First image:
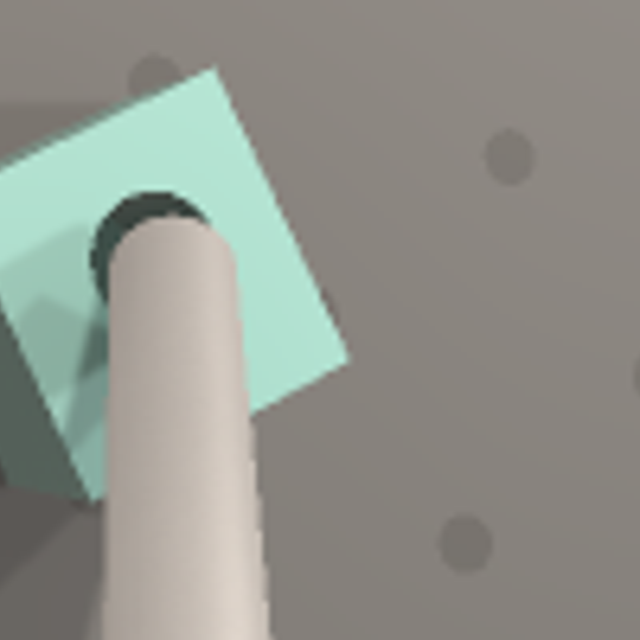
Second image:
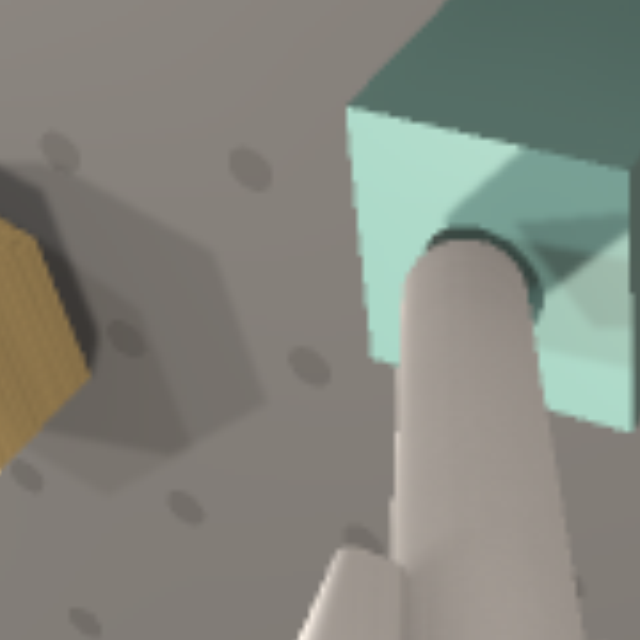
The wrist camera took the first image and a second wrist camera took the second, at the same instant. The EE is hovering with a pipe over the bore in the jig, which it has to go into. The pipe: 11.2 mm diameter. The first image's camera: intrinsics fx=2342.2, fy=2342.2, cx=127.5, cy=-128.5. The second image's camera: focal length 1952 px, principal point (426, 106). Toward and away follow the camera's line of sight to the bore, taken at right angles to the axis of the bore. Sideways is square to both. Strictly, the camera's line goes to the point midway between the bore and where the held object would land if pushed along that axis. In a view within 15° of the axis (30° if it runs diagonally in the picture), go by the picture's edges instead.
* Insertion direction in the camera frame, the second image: [0.46, -0.51, 0.73]
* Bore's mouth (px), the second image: (482, 281)
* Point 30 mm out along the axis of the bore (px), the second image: (316, 498)
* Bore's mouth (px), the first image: (156, 260)
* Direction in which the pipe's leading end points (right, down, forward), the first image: [0.00, -0.32, 0.95]
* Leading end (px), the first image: (173, 273)
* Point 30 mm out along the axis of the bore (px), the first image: (274, 243)

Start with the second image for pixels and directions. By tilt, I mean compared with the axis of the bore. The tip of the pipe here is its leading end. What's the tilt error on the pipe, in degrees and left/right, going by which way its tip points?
11.8° left

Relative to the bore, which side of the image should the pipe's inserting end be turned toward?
Right
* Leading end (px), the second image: (464, 299)
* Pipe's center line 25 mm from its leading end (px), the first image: (179, 431)
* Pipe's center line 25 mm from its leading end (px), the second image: (470, 402)
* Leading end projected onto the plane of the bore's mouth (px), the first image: (157, 275)

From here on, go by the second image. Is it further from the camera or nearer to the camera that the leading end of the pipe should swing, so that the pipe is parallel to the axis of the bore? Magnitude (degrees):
32.9° nearer
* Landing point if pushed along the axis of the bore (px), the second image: (486, 271)

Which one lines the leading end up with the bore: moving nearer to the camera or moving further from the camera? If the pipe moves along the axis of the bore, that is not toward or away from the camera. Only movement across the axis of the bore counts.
Further

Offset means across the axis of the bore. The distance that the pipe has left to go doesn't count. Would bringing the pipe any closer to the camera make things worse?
Yes
